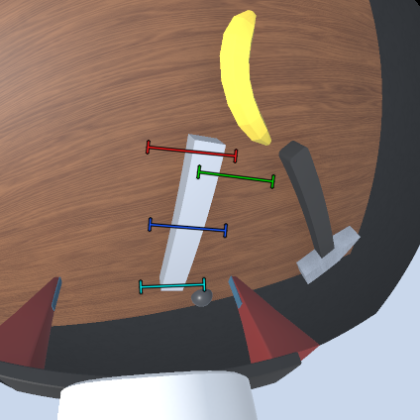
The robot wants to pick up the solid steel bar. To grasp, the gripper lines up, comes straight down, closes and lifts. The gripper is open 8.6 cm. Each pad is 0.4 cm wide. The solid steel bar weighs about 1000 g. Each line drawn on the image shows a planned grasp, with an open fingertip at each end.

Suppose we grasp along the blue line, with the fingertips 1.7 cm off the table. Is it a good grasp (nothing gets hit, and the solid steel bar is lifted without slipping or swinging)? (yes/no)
yes
